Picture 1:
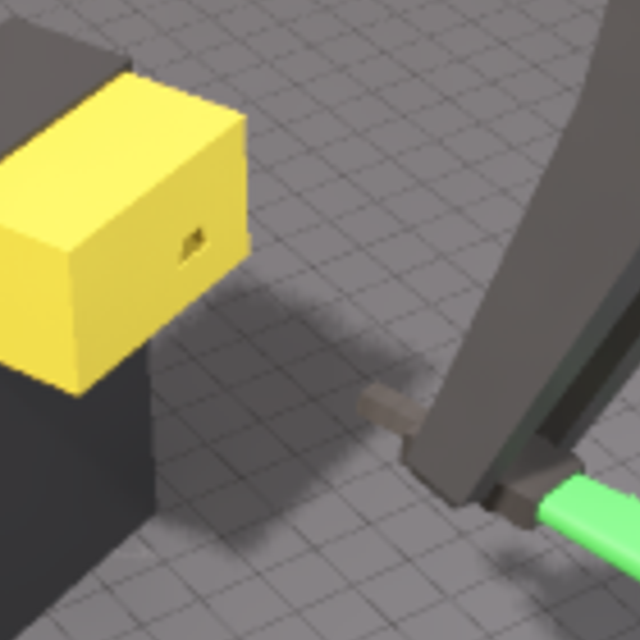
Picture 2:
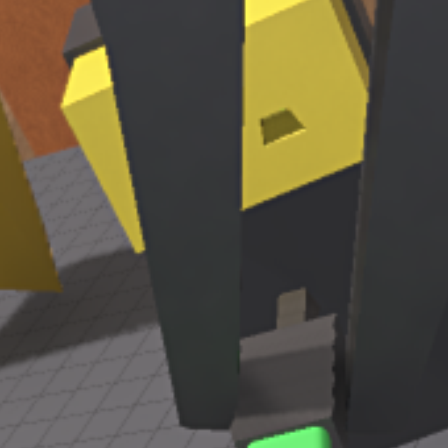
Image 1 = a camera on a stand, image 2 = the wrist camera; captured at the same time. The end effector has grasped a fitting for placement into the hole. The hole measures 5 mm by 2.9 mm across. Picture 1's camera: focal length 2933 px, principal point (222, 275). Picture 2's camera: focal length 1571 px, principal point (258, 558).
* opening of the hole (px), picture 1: (193, 244)
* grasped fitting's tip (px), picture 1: (367, 395)
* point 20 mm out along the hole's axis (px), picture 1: (340, 302)
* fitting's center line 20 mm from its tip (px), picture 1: (516, 474)
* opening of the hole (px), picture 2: (279, 125)
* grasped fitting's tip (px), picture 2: (296, 300)
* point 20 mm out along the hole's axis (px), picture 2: (281, 196)
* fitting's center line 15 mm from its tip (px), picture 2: (292, 382)
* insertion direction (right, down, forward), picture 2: [0.00, -0.58, 0.81]
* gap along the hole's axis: 25.0 mm
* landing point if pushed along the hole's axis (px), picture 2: (292, 203)
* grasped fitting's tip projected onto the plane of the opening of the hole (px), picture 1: (184, 320)
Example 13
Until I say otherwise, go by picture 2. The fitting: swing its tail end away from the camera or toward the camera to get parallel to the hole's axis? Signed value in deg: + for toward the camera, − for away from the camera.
4
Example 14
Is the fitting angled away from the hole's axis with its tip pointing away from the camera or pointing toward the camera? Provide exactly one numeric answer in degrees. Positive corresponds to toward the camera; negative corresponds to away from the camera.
4
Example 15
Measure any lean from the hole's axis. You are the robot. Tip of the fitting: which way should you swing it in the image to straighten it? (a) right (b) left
b
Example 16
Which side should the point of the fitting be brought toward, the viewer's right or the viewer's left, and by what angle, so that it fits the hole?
The viewer's left, 3°
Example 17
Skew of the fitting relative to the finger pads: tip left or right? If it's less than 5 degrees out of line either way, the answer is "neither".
neither
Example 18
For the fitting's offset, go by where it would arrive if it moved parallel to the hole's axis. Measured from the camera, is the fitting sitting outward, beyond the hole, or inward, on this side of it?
Outward
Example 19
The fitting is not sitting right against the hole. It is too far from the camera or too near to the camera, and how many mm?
Too far from the camera, by 9.4 mm.
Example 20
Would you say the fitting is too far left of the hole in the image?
No
